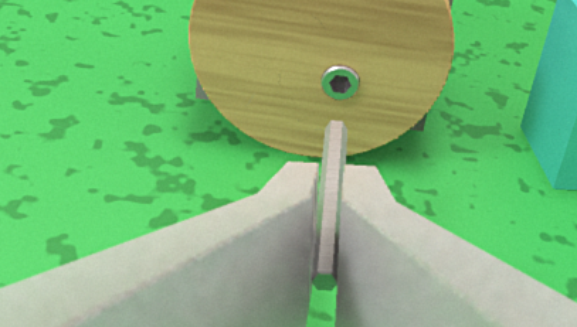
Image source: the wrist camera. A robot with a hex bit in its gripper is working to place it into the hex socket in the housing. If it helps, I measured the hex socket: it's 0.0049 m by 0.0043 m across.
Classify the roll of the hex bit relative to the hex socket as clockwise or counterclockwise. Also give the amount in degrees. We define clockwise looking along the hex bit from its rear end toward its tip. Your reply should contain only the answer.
6° counterclockwise

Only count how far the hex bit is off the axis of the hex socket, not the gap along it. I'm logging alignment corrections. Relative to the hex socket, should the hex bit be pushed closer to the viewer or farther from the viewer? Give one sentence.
It should be pushed farther from the viewer.

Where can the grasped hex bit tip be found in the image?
[336, 128]

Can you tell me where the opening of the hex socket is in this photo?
[340, 84]

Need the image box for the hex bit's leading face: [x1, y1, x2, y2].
[325, 119, 347, 136]

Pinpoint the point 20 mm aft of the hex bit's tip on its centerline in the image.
[331, 190]

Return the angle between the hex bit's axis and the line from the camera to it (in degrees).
32

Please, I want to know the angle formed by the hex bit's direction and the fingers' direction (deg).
25

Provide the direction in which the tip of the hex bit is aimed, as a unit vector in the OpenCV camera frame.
[0.07, -0.48, 0.87]

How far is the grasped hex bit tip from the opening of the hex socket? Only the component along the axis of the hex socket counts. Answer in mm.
22.1 mm

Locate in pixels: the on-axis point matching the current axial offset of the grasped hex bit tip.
[335, 139]

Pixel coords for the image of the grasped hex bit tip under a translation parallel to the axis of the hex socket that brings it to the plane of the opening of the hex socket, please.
[340, 74]

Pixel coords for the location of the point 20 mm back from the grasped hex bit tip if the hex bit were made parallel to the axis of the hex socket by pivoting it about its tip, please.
[331, 189]
